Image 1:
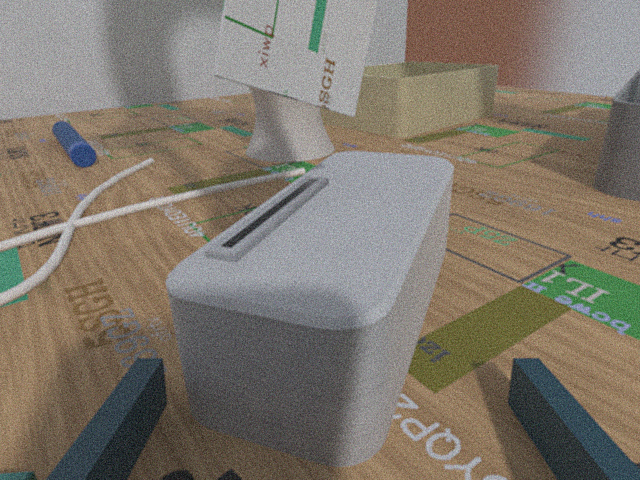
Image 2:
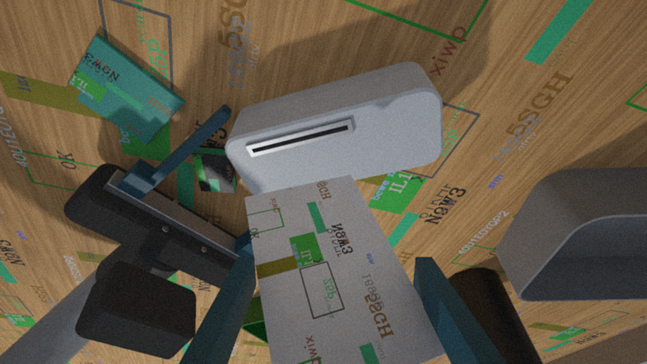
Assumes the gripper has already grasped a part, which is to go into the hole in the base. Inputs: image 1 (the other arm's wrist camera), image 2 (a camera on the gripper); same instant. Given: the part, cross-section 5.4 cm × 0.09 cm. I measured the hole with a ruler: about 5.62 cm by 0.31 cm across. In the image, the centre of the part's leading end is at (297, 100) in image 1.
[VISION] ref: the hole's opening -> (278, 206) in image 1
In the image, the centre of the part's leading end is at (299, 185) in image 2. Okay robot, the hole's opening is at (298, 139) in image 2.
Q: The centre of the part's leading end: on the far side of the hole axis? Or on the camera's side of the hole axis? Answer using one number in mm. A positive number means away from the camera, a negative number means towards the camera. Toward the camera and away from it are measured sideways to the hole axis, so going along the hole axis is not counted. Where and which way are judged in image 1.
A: -3.4

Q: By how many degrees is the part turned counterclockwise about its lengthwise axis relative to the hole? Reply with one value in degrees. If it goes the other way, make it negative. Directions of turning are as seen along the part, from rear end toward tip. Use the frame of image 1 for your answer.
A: -16

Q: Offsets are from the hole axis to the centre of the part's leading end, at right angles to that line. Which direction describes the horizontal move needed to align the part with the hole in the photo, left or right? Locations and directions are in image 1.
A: Left

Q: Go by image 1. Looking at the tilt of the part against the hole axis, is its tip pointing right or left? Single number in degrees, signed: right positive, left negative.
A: -13

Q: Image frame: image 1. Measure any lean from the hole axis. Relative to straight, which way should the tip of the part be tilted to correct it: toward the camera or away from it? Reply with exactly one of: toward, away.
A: away

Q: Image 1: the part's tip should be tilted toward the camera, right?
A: no
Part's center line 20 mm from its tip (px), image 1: (311, 17)
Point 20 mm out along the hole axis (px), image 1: (273, 137)
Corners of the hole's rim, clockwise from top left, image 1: (220, 246), (310, 178), (318, 179), (231, 248)
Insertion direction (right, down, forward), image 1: [0.03, 0.91, 0.42]
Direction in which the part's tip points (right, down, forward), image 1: [-0.18, 0.96, 0.20]
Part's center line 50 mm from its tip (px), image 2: (331, 274)
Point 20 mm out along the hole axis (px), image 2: (296, 162)
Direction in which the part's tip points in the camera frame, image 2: [-0.30, -0.66, 0.68]
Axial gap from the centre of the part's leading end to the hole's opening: 29.8 mm
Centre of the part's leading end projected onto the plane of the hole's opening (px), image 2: (302, 150)
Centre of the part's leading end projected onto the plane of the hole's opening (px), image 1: (302, 209)
